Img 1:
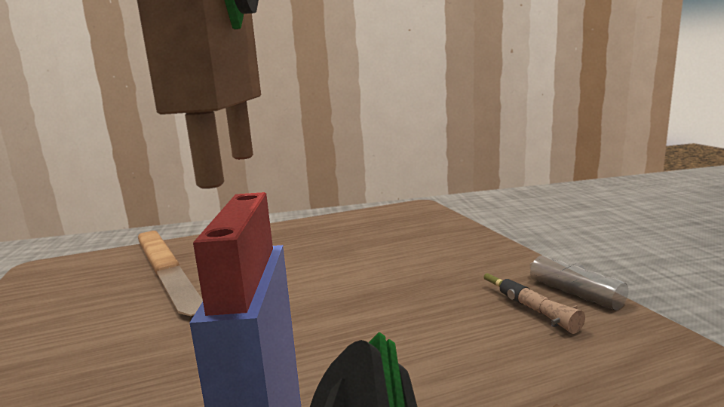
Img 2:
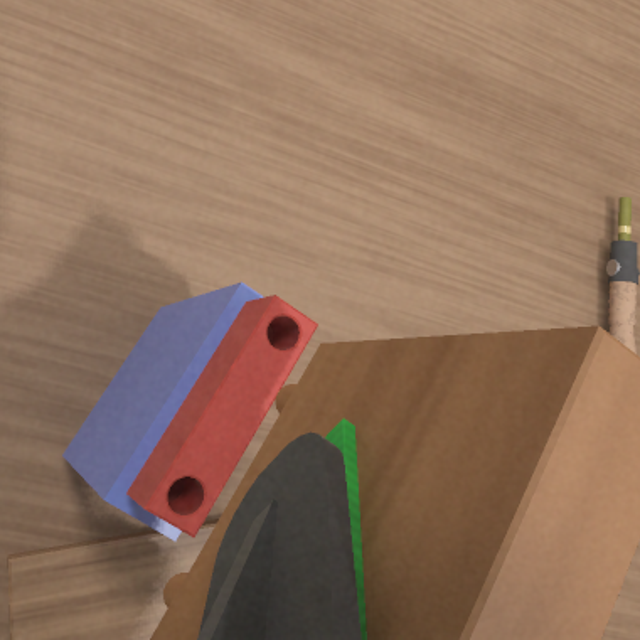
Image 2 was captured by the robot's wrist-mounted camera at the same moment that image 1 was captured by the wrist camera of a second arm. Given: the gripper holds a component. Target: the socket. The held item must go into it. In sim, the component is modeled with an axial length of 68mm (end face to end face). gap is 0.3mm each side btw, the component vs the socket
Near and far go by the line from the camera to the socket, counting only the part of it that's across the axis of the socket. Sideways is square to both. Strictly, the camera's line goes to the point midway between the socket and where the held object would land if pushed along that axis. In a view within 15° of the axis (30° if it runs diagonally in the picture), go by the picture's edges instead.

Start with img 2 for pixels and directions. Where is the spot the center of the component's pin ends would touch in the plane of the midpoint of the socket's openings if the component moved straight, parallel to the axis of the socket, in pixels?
(215, 481)
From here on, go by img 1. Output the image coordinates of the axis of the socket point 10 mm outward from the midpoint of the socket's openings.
(229, 170)
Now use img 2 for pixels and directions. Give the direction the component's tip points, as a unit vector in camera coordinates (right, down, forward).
[-0.40, 0.16, 0.90]
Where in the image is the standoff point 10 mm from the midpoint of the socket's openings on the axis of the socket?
(256, 415)
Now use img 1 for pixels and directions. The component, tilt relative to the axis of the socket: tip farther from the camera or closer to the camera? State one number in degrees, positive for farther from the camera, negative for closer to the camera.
0
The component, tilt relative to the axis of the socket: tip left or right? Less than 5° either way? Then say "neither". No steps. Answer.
neither
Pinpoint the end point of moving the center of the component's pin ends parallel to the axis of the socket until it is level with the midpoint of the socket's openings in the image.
(236, 225)
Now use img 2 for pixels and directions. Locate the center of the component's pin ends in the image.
(238, 492)
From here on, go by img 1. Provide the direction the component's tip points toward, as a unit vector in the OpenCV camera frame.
[0.06, 0.96, 0.27]
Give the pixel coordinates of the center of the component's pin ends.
(229, 170)
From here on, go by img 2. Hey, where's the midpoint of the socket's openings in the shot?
(237, 411)
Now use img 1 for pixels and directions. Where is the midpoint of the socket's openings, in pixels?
(235, 212)
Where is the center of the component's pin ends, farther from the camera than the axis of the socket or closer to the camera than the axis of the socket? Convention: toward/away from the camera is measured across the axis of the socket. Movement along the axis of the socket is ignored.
Closer
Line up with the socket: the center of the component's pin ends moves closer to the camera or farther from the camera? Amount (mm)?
10.5 mm farther
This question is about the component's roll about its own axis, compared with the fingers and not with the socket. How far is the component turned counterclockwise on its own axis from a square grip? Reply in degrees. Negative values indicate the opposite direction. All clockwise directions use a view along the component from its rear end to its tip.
1
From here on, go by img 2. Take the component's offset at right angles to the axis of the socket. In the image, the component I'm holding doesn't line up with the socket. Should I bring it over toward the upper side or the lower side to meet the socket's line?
upper
